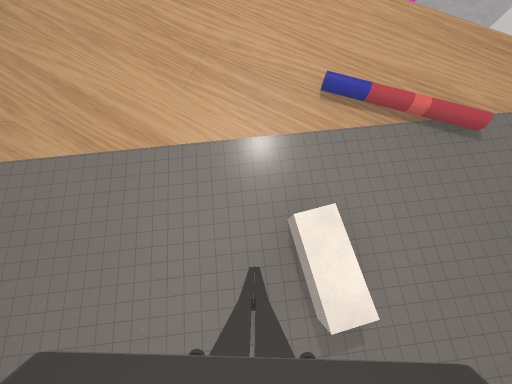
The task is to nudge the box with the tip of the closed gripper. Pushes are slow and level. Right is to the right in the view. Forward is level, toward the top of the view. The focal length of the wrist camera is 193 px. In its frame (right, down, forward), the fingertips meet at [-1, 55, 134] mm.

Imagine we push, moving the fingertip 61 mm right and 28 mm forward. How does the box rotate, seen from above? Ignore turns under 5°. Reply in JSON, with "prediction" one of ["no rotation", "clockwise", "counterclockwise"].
{"prediction": "clockwise"}

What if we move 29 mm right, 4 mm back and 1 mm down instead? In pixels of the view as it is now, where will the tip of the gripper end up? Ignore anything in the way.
[296, 277]

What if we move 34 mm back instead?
[254, 328]
